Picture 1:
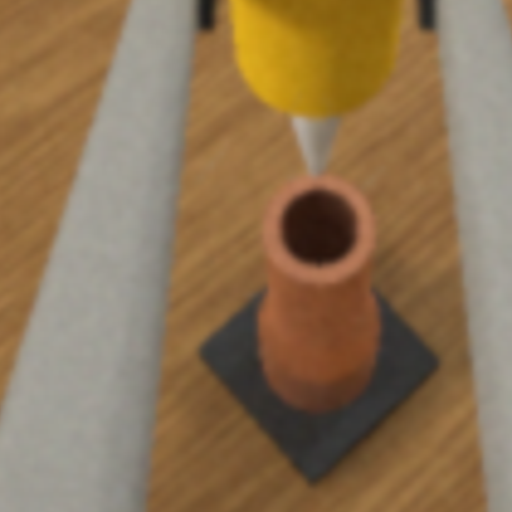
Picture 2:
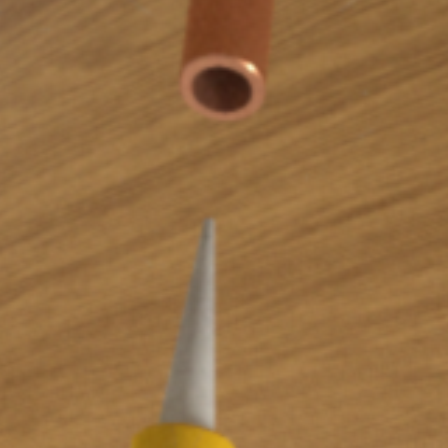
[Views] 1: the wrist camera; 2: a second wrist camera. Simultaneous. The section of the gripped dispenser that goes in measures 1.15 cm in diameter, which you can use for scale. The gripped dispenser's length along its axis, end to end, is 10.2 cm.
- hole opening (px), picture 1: (319, 227)
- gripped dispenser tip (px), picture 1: (316, 169)
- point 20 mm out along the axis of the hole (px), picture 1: (319, 192)
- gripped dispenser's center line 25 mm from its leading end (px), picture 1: (316, 113)
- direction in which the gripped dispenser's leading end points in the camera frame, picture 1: [0.00, 0.44, 0.90]
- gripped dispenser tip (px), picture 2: (209, 221)
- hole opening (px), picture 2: (221, 90)
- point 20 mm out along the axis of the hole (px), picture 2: (213, 166)
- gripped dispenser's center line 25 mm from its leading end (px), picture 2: (197, 327)
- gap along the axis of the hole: 0.0343 m
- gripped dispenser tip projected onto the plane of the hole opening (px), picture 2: (224, 87)
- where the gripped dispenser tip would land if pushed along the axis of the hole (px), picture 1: (316, 232)
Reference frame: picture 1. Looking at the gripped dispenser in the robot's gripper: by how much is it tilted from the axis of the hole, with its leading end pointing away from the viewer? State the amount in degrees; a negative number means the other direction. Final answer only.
0
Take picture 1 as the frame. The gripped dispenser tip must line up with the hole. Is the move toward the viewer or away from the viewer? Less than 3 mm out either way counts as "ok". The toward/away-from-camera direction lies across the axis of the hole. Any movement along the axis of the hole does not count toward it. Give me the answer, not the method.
ok
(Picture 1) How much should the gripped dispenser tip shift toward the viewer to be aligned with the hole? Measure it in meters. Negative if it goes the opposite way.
-0.0010
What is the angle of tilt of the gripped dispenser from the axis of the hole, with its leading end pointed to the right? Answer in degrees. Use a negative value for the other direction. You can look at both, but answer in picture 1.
0
